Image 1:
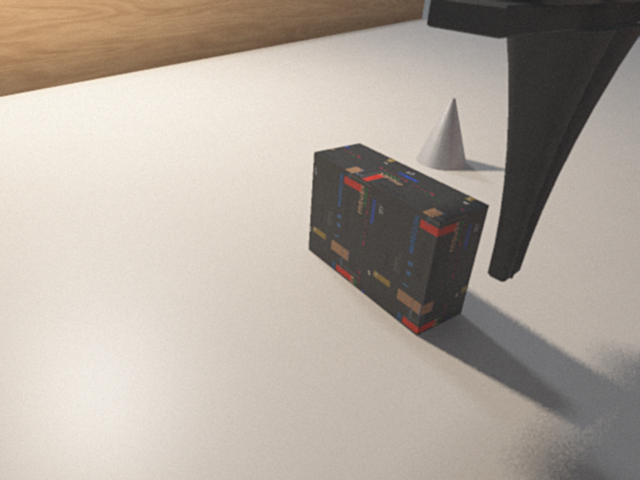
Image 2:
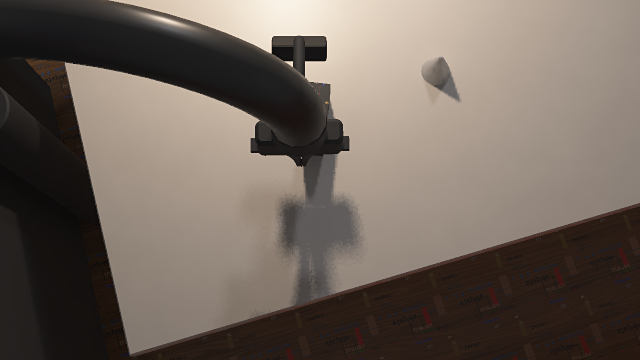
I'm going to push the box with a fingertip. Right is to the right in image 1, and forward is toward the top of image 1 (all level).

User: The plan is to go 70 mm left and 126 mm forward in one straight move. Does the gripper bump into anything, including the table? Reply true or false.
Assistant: true
